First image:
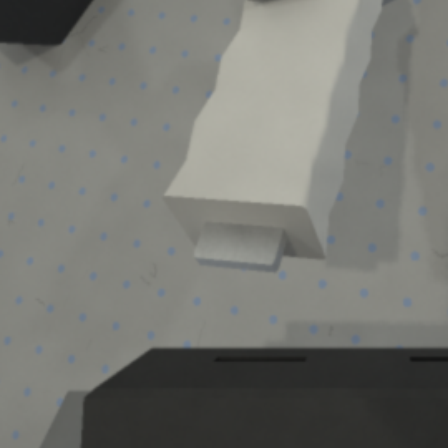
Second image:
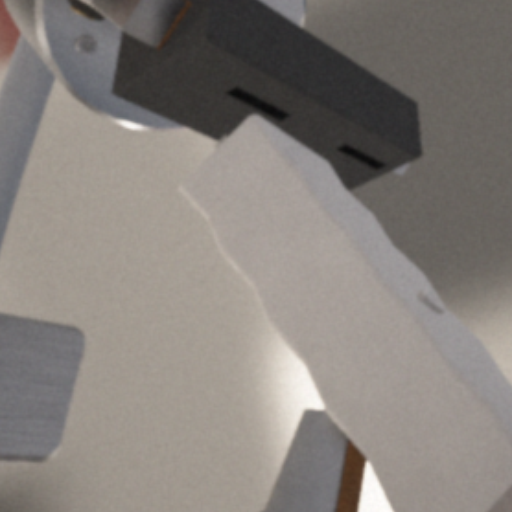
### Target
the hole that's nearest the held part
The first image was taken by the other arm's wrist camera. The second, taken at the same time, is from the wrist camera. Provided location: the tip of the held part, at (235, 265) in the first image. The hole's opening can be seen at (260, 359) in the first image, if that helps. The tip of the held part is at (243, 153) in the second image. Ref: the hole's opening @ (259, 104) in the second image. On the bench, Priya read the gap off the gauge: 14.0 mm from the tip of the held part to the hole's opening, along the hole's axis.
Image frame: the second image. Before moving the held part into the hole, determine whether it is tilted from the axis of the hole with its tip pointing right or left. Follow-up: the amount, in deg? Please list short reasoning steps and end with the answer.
Tip at (243, 153)
50 mm back along its center line: (398, 356)
If it were straight, that would be at (228, 448)
The difference has a component of 162.5 px right
At about 7.08 px/mm, that's 162.5 / 7.08 = 23.0 mm
Its rear end leans asin(23.0 / 50) = 27° that way, so its tip points left
=> 27 degrees left
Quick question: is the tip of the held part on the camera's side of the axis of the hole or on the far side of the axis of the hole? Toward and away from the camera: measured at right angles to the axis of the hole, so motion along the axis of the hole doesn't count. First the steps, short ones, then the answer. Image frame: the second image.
The second image: tip at (243, 153), hole at (259, 104)
The first image: tip at (235, 265), hole at (260, 359)
Let g be the gap along the axis, d the offset away from the second image's camera, and s the offset to the right in the second image
s ≈ -2.4 mm
In the second image it looks 9.1 mm out along the axis: 0.82 g + 0.57 d + 0.01 s = 9.1
In the first image it looks 14.1 mm out along the axis: 0.98 g - 0.18 d + 0.12 s = 14.1
Solving: g = 13.9 mm, d = -4.0 mm
=> Camera's side
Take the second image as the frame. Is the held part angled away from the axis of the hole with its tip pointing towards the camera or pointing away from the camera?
Away
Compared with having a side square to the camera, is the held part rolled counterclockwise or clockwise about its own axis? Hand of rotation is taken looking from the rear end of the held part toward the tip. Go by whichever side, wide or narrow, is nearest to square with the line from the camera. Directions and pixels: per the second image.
Counterclockwise
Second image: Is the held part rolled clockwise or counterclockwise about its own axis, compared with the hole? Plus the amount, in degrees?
11 degrees clockwise
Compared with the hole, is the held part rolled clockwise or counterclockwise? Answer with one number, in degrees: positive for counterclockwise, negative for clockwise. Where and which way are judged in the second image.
-11
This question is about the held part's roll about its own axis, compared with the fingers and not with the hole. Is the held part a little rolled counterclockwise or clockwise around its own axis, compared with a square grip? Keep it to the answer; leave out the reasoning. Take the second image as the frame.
Counterclockwise
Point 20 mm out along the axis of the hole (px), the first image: (263, 226)
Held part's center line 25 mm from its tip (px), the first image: (274, 139)
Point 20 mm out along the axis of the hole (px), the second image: (255, 194)
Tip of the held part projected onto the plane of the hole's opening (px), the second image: (246, 91)
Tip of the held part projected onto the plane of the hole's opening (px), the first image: (232, 357)
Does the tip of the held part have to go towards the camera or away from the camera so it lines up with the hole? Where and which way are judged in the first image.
Towards
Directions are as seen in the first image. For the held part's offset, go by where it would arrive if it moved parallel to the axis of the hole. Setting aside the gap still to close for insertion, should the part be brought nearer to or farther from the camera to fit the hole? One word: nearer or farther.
nearer
